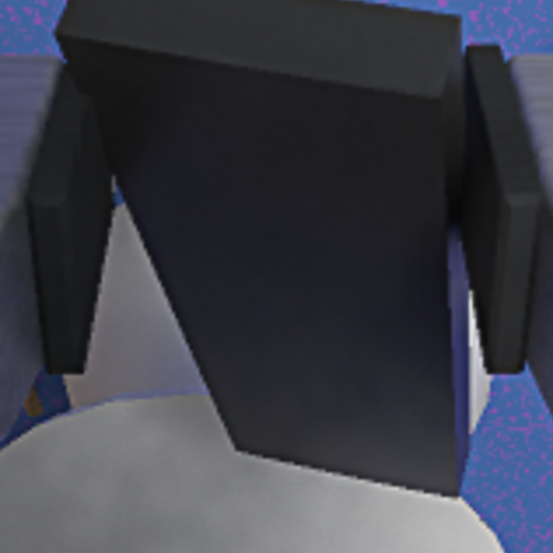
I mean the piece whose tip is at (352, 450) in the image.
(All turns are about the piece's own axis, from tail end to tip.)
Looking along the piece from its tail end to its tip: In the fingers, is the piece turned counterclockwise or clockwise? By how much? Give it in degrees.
Clockwise, 16°
